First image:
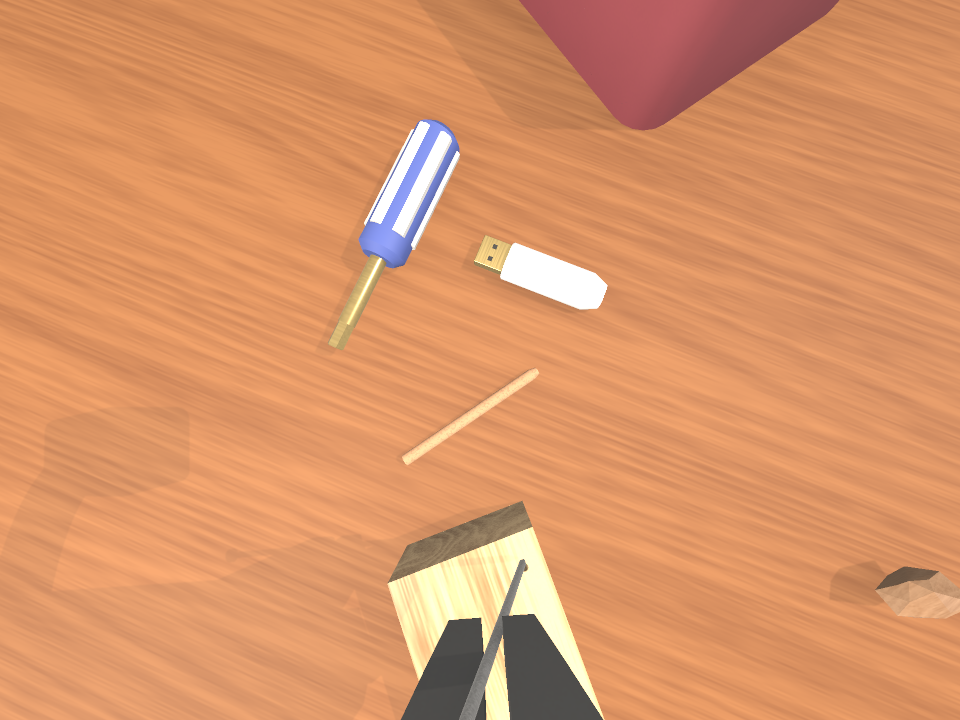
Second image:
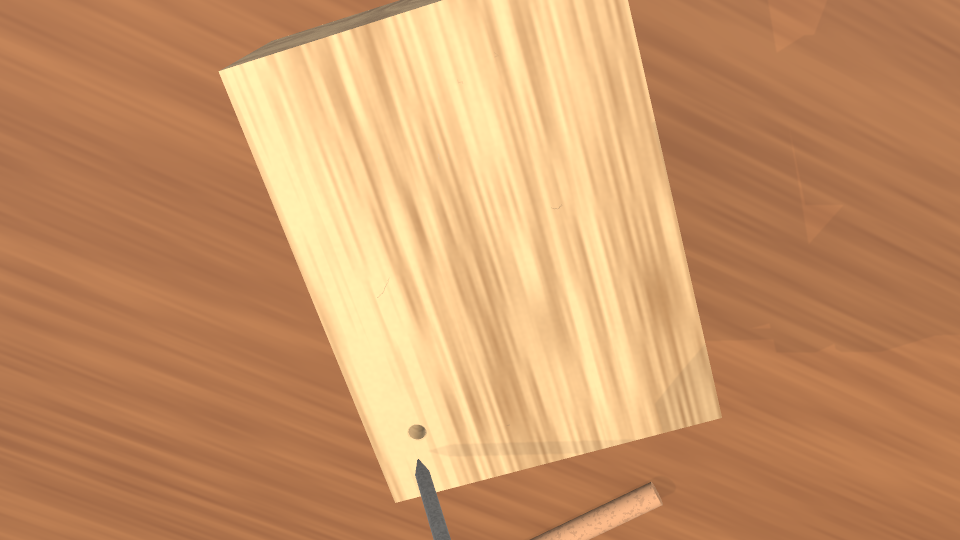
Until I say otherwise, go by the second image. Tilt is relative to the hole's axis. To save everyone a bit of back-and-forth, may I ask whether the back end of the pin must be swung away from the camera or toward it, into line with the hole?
Toward

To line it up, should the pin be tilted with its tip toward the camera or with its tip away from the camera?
Tilt it 3° with its tip away from the camera.

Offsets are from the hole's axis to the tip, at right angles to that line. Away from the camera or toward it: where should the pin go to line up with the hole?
Toward it

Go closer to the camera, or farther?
Closer.

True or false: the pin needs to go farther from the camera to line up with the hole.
False

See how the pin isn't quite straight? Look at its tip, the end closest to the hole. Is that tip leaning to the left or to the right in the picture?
Left

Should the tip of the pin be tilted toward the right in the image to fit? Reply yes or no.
yes

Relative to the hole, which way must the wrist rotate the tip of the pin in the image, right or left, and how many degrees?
Right, 14 degrees
